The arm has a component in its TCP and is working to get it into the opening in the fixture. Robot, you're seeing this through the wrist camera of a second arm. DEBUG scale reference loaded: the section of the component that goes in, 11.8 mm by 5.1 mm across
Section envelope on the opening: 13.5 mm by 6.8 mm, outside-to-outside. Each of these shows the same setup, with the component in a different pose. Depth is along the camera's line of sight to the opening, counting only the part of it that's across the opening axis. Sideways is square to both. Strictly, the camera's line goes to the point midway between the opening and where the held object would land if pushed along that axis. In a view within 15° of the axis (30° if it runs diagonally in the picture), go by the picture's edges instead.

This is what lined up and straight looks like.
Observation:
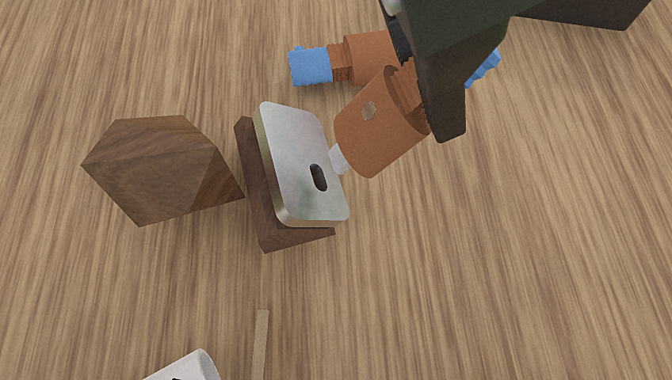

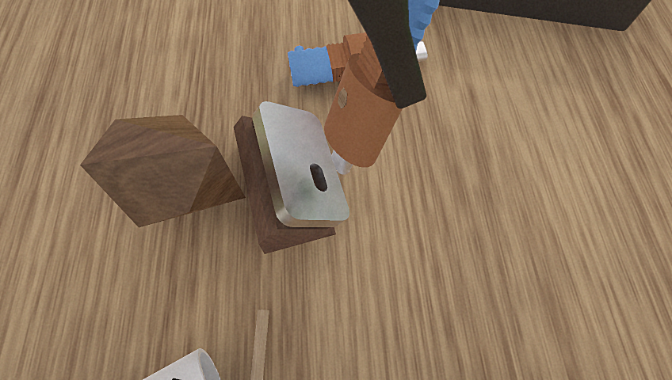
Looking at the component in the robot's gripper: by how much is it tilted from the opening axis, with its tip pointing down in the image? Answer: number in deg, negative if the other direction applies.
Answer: +20
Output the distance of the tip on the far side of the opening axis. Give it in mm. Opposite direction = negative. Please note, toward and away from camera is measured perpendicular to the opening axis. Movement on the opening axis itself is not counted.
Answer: 0
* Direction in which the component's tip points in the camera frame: [-0.31, 0.69, 0.65]

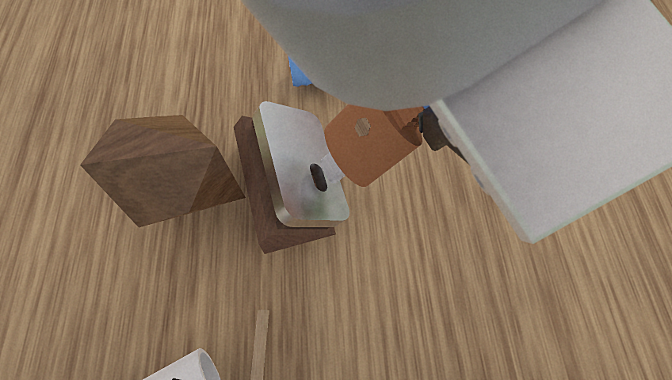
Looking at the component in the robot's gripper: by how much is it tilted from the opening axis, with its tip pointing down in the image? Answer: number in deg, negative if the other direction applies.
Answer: 0
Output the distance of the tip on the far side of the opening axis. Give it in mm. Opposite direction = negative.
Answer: +1
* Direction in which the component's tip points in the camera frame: [-0.62, 0.51, 0.60]

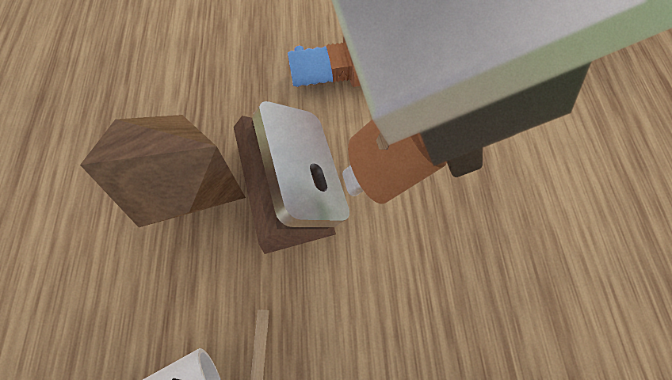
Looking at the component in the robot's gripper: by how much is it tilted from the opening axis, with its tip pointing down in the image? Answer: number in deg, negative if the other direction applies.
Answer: -1
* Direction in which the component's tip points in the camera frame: [-0.59, 0.44, 0.68]

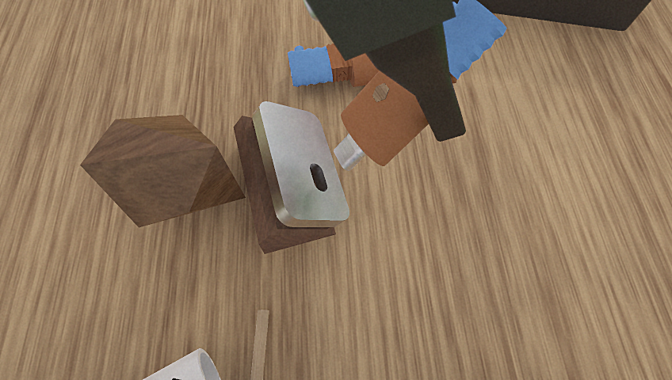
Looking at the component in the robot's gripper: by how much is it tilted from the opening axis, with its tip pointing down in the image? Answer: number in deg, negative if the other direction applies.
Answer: +5
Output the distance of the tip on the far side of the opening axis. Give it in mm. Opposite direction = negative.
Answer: -1
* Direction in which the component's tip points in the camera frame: [-0.65, 0.64, 0.41]

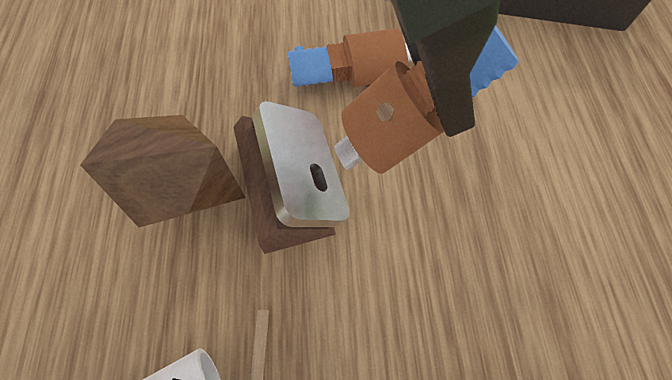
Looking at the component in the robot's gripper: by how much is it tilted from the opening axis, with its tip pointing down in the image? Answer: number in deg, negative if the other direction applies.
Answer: -2
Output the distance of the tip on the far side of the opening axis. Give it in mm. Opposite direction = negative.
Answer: +3
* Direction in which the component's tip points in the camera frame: [-0.66, 0.48, 0.58]

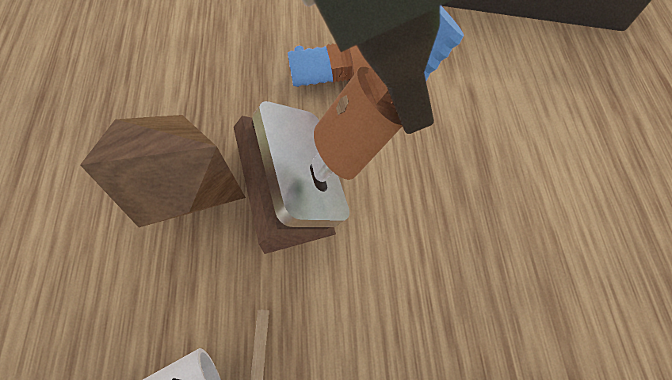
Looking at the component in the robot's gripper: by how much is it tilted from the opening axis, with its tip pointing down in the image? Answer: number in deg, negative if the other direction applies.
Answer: +7
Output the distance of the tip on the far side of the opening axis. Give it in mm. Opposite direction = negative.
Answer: -7
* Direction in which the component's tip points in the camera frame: [-0.55, 0.61, 0.57]

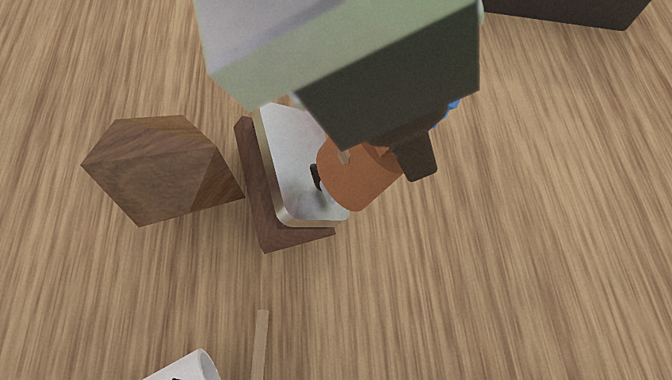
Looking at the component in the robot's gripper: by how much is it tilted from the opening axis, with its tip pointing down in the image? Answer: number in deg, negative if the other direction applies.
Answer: +6
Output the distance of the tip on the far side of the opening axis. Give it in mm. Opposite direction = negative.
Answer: -5
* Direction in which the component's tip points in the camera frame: [-0.44, 0.48, 0.76]
